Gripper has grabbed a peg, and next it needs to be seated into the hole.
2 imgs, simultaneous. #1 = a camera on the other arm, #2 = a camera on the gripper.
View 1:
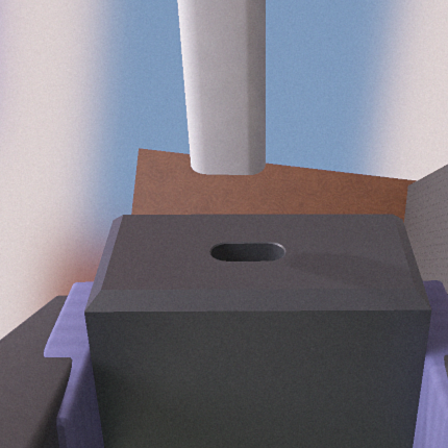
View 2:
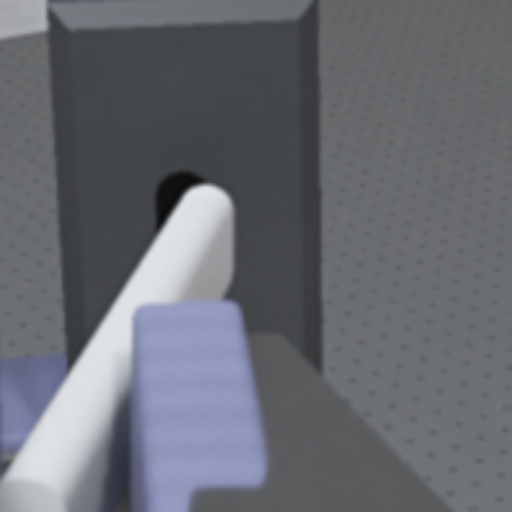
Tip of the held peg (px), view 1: (228, 163)
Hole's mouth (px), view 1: (247, 251)
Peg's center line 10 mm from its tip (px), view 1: (224, 72)
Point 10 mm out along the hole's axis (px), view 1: (246, 160)
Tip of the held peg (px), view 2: (206, 241)
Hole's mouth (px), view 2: (183, 226)
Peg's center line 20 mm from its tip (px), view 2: (140, 357)
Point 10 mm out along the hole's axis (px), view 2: (190, 274)
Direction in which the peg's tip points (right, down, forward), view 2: [0.20, -0.33, 0.92]
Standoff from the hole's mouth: 9.2 mm
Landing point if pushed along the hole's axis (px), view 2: (199, 199)
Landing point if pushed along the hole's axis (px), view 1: (230, 245)
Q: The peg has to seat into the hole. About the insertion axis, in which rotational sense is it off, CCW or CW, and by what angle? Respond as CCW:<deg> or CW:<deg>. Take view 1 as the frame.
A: CW:2
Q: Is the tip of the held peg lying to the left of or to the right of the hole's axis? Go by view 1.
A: Left
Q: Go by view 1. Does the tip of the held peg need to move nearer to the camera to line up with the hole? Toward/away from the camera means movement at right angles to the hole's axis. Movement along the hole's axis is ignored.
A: Yes
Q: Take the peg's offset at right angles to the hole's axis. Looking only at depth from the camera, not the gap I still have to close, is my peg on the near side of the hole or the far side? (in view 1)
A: It's on the far side.
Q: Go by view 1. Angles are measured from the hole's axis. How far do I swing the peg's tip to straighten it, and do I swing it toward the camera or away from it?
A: 13°, toward the camera
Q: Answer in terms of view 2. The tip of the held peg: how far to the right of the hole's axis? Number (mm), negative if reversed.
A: 1.3
